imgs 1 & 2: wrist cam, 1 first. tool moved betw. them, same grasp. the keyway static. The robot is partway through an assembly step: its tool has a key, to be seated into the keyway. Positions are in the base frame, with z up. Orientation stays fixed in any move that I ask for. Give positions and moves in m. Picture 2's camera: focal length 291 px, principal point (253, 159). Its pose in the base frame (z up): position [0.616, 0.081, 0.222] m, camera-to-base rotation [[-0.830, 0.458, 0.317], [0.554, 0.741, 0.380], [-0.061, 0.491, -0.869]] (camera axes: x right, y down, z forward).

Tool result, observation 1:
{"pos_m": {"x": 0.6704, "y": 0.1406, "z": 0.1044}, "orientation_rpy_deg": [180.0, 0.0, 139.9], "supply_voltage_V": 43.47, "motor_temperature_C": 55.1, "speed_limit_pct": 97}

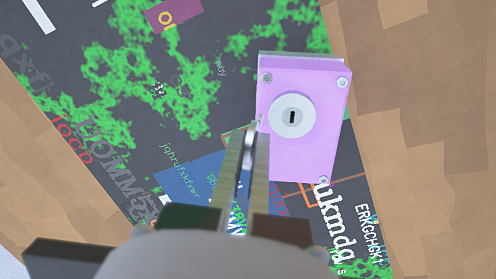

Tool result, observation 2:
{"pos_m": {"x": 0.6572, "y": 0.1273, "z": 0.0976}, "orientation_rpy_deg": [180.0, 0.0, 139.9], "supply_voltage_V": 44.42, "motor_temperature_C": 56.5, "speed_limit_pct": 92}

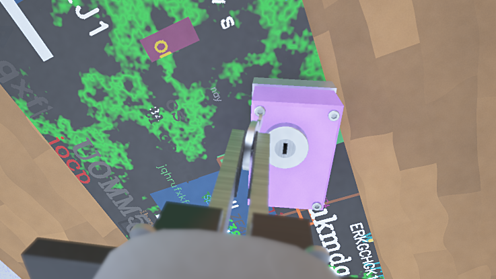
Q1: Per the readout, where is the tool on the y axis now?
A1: 0.1273 m

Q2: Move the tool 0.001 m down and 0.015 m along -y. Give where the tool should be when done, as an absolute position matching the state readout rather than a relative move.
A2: {"x": 0.6572, "y": 0.1123, "z": 0.0966}

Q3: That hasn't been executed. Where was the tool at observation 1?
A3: {"x": 0.6704, "y": 0.1406, "z": 0.1044}
